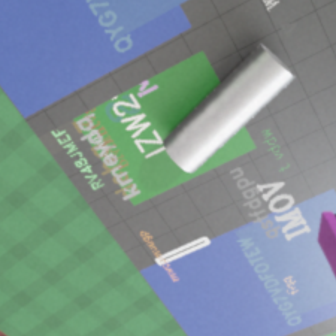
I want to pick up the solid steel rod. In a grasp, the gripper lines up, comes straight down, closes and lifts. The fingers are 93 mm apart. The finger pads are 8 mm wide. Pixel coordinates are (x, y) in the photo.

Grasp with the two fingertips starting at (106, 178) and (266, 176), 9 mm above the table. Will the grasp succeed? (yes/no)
no
